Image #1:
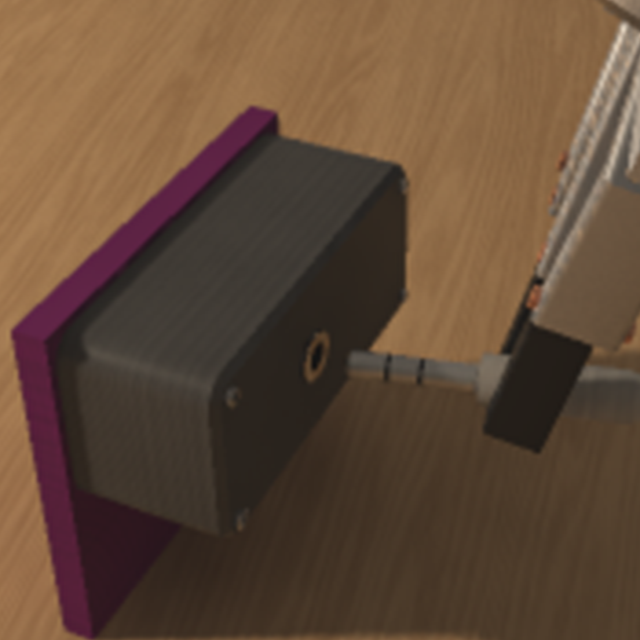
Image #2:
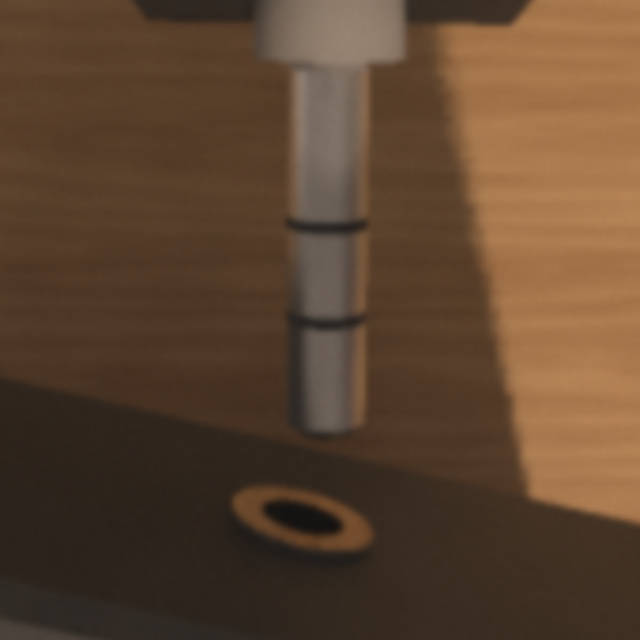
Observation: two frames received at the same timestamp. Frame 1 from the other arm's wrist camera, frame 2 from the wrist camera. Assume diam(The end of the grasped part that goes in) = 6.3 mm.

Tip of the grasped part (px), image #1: (347, 363)
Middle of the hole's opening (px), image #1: (316, 356)
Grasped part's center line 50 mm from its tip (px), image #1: (571, 390)
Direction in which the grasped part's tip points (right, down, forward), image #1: [-0.98, -0.10, 0.14]
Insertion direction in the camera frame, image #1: [-0.92, -0.22, 0.31]
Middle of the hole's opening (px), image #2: (302, 517)
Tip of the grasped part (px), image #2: (324, 430)
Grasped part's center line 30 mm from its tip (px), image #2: (329, 57)
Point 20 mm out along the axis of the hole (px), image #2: (359, 280)
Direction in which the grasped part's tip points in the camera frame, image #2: [-0.01, 1.00, 0.09]
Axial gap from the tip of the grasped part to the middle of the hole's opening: 8 mm
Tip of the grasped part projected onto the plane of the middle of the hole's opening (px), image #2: (302, 520)
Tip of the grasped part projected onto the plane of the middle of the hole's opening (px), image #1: (316, 354)

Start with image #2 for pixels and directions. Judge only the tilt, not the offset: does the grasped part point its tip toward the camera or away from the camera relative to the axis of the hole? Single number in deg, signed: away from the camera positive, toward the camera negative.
+1

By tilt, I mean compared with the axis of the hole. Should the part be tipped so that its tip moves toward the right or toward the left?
Its tip should move toward the left.

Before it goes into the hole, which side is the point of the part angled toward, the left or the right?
It's angled toward the right.

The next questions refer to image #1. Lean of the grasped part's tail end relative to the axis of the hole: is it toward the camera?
No

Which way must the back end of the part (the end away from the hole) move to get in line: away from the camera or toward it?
Toward it
